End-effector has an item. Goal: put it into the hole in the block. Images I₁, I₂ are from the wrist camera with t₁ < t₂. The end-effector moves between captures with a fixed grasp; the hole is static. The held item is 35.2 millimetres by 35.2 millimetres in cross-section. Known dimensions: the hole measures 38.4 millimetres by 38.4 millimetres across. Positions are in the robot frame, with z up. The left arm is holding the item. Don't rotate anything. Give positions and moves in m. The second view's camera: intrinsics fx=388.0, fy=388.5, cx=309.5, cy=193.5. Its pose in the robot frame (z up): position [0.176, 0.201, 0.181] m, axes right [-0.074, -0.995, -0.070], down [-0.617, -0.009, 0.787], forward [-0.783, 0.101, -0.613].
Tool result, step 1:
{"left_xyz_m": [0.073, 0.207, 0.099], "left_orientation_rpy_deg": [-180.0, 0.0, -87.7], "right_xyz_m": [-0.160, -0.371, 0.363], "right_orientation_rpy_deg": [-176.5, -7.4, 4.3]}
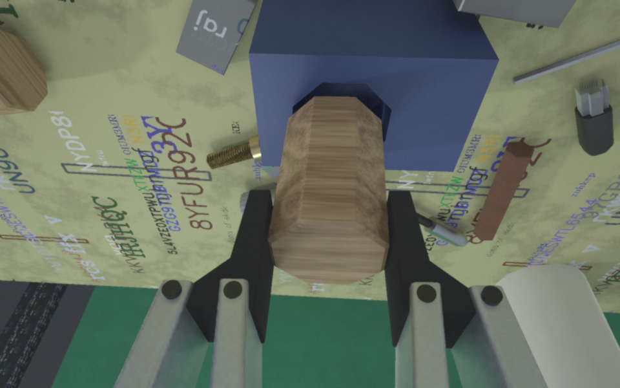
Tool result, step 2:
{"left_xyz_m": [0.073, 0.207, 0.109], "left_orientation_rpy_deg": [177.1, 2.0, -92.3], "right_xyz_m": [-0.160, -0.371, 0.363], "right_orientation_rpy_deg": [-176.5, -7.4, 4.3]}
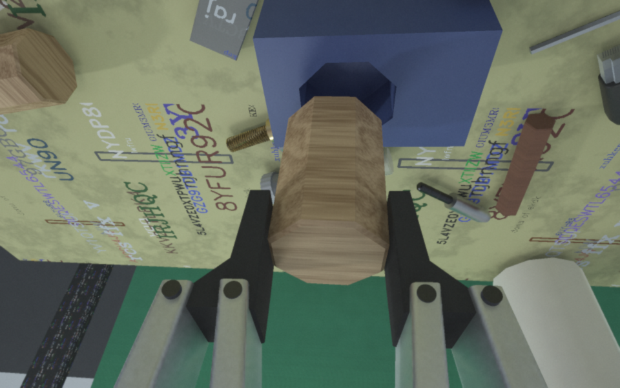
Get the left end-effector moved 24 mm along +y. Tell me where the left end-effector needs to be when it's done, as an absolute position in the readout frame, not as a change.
[0.073, 0.231, 0.109]
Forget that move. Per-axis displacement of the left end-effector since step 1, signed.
[0.000, 0.000, 0.010]
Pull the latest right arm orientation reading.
[-176.5, -7.4, 4.3]
